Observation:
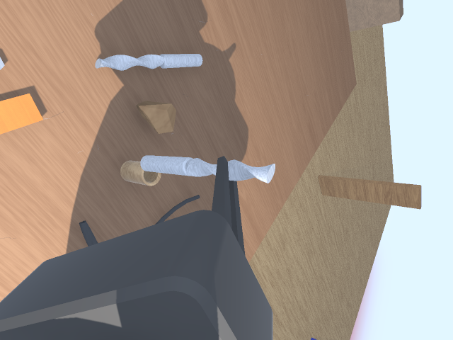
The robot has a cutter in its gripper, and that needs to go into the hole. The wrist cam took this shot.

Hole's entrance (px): x=151, y=174
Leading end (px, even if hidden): x=146, y=163
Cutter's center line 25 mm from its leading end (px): x=165, y=164
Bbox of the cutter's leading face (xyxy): [140, 156, 151, 169]
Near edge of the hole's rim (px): x=144, y=173
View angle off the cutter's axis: 34.8°
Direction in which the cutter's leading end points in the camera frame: [-0.77, -0.06, 0.63]
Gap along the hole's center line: 8.8 mm
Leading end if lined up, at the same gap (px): x=157, y=175
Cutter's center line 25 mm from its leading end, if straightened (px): x=165, y=165
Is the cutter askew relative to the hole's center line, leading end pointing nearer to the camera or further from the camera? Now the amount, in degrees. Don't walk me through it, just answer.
0.9° nearer
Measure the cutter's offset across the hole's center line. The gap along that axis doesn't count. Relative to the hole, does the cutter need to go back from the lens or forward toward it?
Back from the lens, 12.8 mm.
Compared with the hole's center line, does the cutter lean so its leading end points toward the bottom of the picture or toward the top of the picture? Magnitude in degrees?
1.3° down
